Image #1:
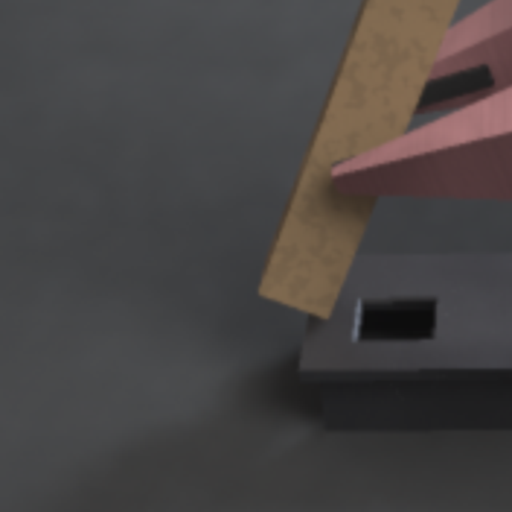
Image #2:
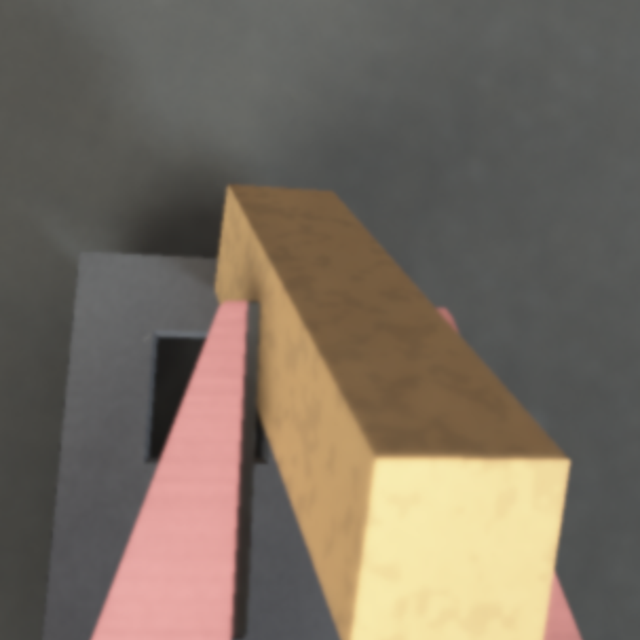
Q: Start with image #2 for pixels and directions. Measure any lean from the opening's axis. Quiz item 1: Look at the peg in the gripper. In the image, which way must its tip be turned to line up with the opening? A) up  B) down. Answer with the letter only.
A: B
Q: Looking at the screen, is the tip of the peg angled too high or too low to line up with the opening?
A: Too high
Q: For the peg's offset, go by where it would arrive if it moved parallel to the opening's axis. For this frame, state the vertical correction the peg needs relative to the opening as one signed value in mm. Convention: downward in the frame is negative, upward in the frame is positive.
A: -19.5 mm
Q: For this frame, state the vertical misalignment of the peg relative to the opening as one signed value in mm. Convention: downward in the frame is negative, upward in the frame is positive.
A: +19.5 mm
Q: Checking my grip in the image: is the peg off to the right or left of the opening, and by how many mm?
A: Right, 7.2 mm
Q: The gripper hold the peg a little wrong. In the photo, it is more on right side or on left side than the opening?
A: Right side
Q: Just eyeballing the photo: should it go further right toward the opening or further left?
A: It should go further left.
